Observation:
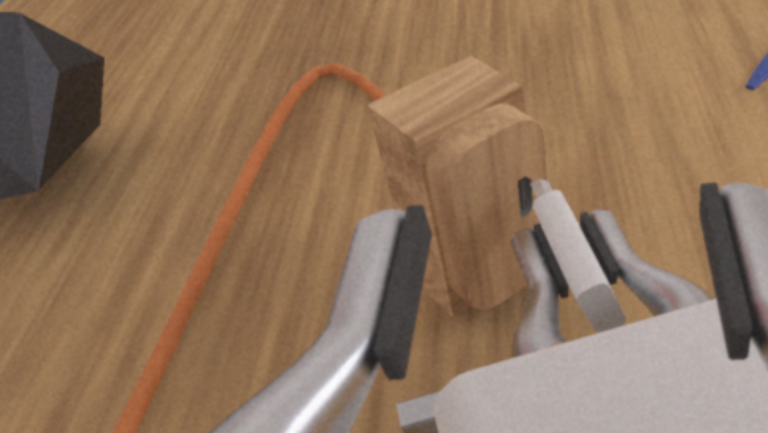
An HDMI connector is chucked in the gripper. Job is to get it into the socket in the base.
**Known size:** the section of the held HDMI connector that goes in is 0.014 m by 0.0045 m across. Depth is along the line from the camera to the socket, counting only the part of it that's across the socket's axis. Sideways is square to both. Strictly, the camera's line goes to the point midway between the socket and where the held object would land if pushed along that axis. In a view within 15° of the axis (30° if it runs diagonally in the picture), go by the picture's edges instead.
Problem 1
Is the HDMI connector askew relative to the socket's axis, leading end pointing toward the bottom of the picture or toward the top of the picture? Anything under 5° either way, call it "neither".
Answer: up

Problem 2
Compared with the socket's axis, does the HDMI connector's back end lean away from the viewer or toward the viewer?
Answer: toward

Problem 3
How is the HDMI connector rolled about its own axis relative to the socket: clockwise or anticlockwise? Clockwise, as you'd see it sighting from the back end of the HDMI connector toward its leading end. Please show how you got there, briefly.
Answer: Across its leading end, its midline runs from (539, 199) to (553, 191)
Matched to the socket, that would run from (538, 197) to (554, 193)
So it's rolled about 19° anticlockwise
Final answer: anticlockwise

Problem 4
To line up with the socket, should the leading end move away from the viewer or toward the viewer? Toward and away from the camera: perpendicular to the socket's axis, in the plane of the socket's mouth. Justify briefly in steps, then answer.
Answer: Leading end at (546, 195), socket at (525, 196)
Gap along the axis ≈ 8.9 mm
Pushed straight in, it lands at (525, 180)
Its miss has a component of 9.4 px toward the viewer
Scale that way ≈ 2.11 px/mm
Offset = 9.4 / 2.11 = 4.5 mm
Final answer: away

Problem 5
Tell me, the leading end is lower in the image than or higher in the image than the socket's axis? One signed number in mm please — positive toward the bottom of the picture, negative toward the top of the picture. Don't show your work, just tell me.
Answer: -3.6
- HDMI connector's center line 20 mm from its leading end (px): (570, 244)
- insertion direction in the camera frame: [-0.68, -0.49, 0.55]
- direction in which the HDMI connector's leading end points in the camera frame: [-0.32, -0.65, 0.69]
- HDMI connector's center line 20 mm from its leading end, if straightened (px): (597, 231)
